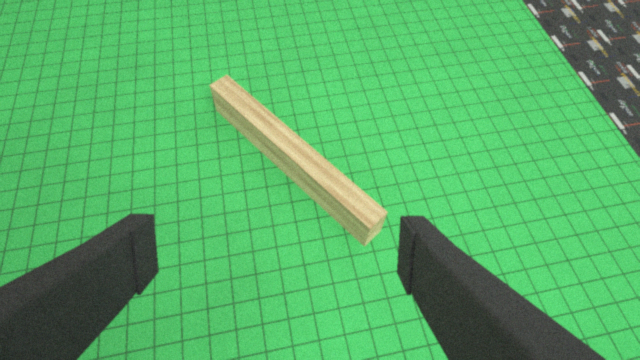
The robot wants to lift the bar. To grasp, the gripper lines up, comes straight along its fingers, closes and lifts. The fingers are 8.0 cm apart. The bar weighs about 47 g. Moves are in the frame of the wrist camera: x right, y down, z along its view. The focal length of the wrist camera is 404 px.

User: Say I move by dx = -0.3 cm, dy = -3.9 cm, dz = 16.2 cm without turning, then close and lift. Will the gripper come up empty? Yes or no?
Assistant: No

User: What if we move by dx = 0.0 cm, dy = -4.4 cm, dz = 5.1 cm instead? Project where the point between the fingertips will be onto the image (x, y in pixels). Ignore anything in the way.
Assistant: [289, 129]

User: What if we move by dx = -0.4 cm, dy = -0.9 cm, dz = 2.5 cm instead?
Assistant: [275, 210]

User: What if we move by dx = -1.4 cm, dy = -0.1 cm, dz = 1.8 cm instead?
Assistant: [245, 233]

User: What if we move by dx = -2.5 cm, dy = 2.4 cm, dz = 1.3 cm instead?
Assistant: [214, 303]

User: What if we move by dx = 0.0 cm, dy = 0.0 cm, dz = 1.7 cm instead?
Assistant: [283, 236]

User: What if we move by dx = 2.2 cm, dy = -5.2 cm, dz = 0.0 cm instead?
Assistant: [346, 87]

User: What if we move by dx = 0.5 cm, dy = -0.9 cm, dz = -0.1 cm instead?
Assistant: [293, 216]
